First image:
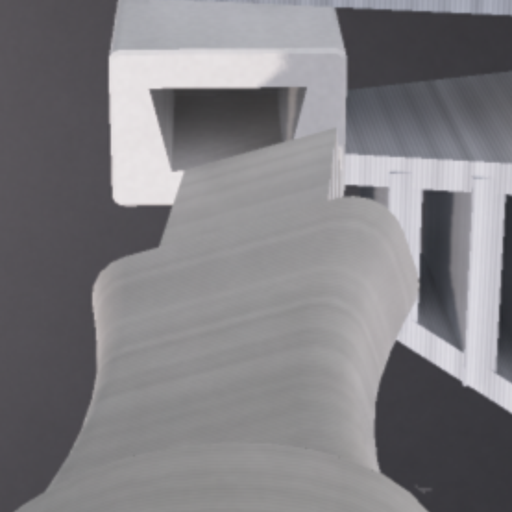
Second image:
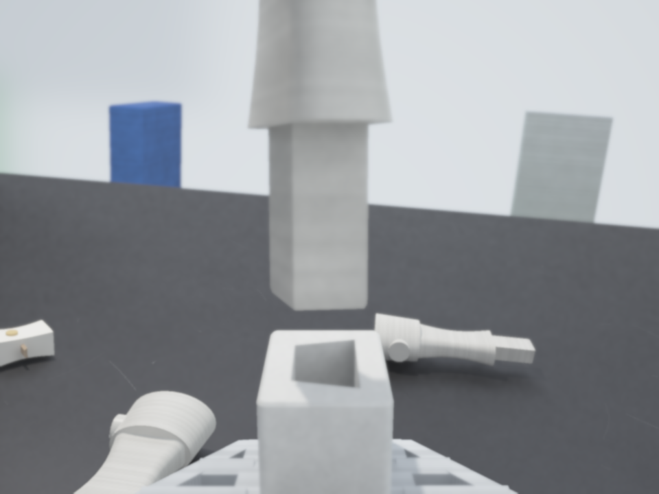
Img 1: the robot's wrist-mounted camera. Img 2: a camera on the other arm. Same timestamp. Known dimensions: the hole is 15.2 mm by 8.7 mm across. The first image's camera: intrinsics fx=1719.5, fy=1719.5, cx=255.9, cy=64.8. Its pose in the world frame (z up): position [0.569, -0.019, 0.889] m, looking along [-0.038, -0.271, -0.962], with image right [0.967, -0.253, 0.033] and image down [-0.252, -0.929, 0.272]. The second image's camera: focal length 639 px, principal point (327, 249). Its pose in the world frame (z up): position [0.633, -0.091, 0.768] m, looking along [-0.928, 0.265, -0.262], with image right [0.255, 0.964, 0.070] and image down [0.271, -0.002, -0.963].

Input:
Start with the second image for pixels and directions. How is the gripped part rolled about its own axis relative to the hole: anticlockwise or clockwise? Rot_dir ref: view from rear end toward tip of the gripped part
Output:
Anticlockwise
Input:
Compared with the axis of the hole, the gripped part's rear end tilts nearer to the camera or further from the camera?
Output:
Further
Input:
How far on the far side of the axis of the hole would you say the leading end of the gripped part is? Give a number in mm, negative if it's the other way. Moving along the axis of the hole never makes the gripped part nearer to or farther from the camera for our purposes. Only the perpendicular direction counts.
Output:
-4.1
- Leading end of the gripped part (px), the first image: (274, 186)
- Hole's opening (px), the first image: (228, 129)
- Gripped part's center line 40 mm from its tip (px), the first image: (229, 418)
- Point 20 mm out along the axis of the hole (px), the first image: (231, 216)
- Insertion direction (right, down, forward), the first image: [-0.03, -0.34, 0.94]
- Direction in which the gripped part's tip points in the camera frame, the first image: [0.09, -0.34, 0.94]
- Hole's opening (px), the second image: (325, 361)
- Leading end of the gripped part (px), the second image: (313, 298)
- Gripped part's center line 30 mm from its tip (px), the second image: (312, 46)
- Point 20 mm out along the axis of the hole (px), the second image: (325, 215)
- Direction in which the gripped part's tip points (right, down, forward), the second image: [0.00, 0.99, 0.14]
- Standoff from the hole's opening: 10.4 mm
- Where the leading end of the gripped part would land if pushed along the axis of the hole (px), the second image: (313, 375)
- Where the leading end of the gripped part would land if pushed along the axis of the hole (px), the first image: (270, 142)
